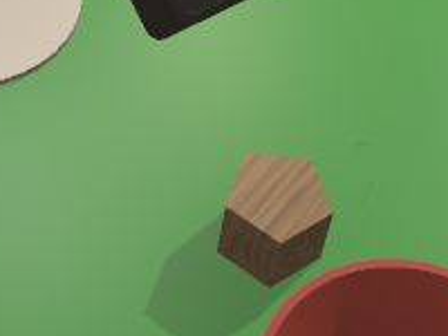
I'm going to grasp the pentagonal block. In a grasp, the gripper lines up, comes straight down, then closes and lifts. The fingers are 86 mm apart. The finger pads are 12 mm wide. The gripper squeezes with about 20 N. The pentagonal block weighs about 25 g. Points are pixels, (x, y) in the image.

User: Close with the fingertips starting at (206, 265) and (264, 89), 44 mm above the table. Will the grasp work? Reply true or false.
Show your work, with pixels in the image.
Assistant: Way in: clear.
Between the pads: nothing. They close 8 mm short of it.
Answer: false
